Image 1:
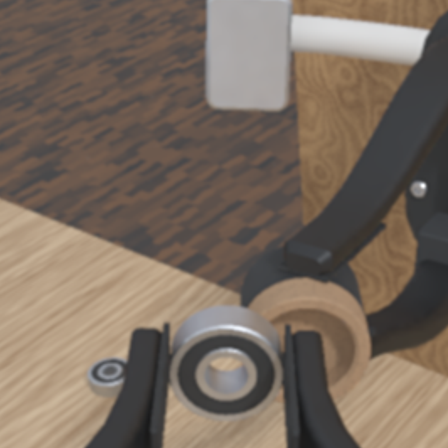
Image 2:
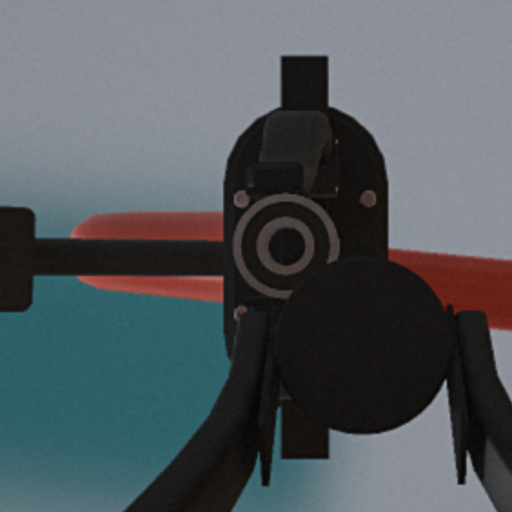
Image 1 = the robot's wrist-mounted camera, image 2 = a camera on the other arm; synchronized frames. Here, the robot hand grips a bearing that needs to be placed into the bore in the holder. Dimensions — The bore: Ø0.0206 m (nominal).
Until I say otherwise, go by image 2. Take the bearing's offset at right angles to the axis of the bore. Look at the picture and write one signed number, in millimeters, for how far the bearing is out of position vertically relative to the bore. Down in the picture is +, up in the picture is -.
-16 mm
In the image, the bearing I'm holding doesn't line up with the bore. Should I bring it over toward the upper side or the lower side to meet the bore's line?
lower
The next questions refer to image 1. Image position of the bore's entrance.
(305,354)
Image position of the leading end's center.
(226,353)
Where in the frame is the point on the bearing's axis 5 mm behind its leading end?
(226,369)
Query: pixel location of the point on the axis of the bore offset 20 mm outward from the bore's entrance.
(311,413)
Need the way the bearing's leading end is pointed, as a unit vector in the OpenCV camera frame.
[-0.03, -0.48, 0.88]
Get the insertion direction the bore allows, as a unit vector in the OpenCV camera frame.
[-0.03, -0.48, 0.88]
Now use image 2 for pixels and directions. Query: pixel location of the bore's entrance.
(363,336)
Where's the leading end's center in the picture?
(285,245)
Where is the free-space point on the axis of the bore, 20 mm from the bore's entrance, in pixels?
(363,331)
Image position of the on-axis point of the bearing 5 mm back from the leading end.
(287,246)
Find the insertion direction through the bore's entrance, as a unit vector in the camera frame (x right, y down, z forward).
[0.01, -0.04, -1.00]
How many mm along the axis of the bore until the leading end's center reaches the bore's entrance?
22 mm
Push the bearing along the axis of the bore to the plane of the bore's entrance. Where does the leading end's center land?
(276,242)
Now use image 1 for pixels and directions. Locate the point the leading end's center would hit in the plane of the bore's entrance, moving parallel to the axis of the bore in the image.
(228,290)
